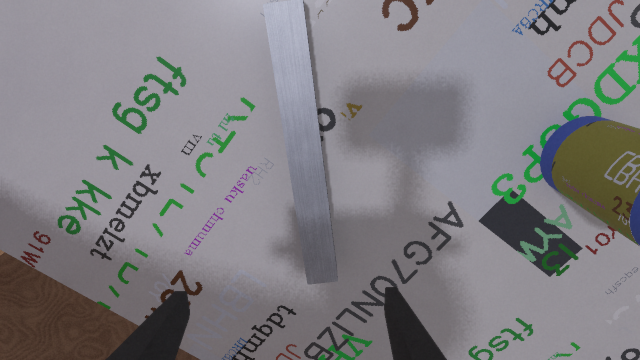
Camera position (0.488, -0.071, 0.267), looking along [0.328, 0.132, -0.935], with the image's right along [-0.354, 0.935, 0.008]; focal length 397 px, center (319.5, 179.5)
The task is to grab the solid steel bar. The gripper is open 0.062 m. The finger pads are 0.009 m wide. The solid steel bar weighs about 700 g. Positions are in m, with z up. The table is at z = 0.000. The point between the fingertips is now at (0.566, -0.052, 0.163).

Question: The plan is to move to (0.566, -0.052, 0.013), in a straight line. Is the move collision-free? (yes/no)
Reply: yes

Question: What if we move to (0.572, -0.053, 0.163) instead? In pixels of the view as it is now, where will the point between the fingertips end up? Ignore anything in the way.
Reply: (278, 313)

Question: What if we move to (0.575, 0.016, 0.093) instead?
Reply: (415, 264)

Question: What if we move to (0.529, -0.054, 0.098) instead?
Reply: (320, 139)
